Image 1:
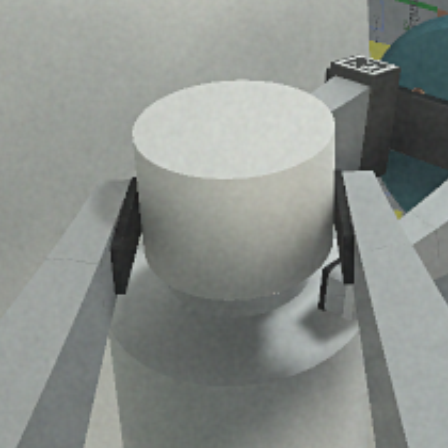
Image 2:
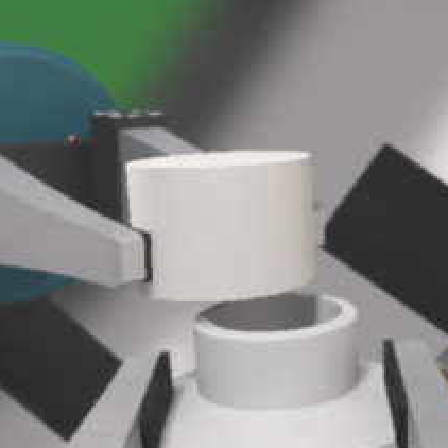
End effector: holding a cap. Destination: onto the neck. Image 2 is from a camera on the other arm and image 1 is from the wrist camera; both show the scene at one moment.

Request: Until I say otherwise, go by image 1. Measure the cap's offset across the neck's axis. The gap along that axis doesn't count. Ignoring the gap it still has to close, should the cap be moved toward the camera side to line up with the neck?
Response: No
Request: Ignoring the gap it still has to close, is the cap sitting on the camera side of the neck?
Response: Yes
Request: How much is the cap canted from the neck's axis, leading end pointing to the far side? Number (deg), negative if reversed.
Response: 0
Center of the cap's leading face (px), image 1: (239, 237)
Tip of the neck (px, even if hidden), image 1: (237, 213)
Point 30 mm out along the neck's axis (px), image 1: (232, 88)
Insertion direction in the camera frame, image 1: [0.00, 0.92, 0.40]
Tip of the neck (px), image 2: (275, 312)
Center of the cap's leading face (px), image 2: (227, 280)
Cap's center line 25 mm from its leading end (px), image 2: (219, 160)
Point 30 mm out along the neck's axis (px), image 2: (266, 160)
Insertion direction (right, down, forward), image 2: [0.04, 0.98, 0.17]
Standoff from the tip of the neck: 5 mm
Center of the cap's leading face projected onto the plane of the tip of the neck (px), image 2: (228, 301)
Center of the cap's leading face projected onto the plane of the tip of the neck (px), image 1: (240, 256)
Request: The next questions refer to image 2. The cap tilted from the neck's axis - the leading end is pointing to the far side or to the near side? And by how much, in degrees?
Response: 0 degrees
